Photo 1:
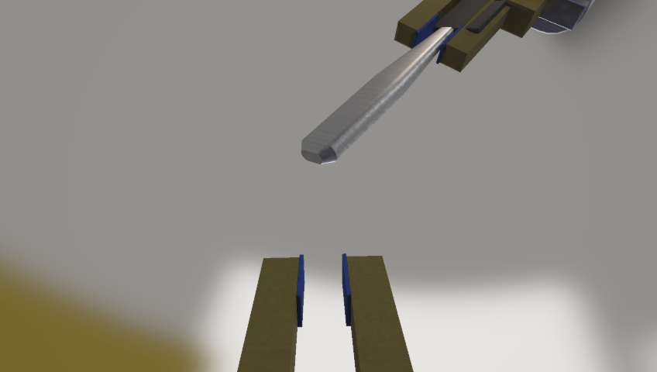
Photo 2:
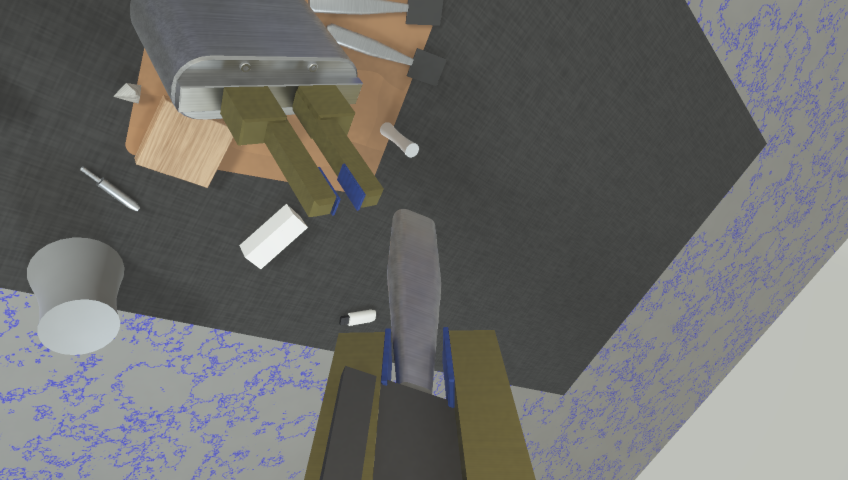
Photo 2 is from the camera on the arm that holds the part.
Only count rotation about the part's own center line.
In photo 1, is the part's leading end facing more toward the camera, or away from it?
toward
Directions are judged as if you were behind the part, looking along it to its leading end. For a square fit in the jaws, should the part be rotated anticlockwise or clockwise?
anticlockwise
